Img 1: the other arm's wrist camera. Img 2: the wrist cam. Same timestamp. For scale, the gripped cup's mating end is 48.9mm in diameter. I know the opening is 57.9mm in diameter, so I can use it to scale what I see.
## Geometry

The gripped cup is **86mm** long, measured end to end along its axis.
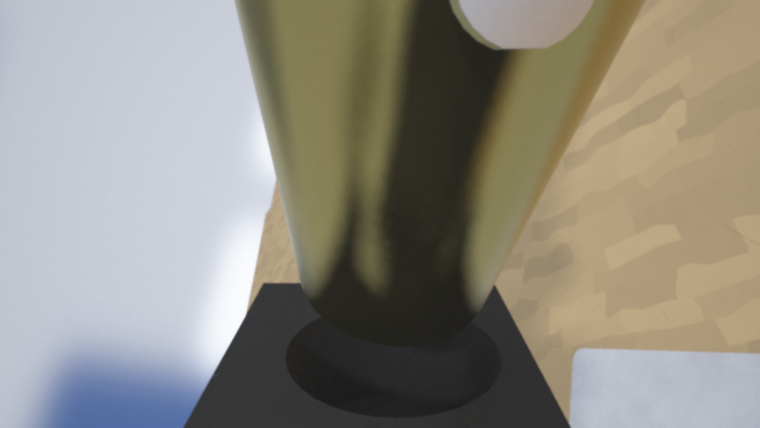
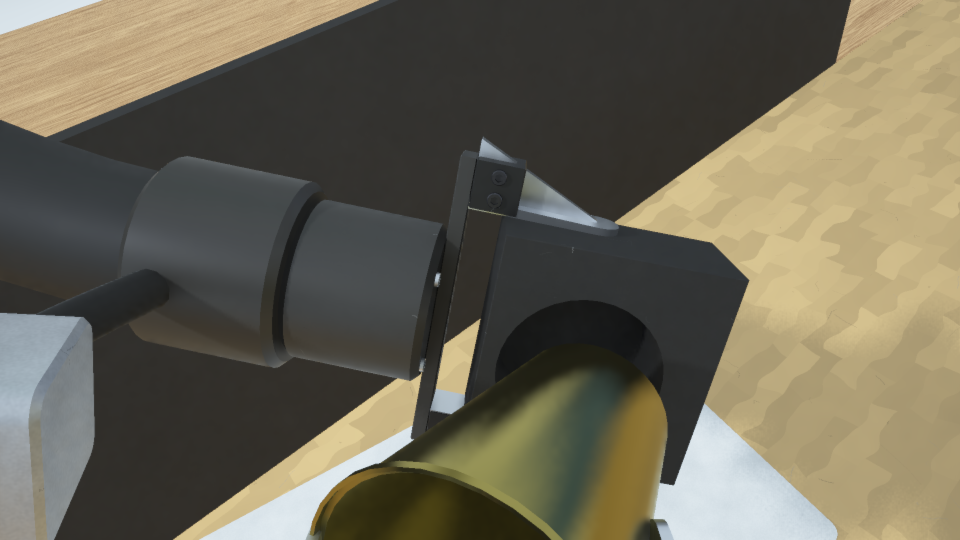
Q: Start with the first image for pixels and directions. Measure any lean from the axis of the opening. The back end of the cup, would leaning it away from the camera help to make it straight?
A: Yes

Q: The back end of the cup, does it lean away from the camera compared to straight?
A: No

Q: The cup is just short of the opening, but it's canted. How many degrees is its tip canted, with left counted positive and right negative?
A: +4°
